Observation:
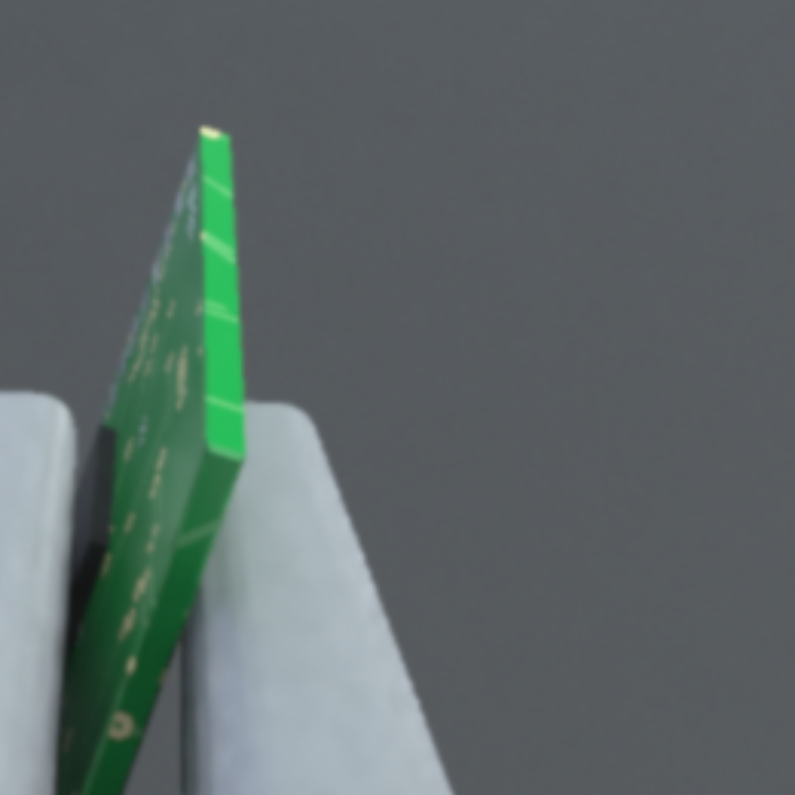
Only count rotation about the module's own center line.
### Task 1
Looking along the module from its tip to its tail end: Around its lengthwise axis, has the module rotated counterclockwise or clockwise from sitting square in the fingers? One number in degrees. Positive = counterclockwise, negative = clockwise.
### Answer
16.4

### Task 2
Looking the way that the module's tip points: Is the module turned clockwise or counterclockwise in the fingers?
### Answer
clockwise

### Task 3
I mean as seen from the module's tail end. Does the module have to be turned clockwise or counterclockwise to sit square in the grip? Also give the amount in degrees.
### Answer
counterclockwise, 16.4°

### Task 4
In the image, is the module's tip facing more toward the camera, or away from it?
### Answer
away

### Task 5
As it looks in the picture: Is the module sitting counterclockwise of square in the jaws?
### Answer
no
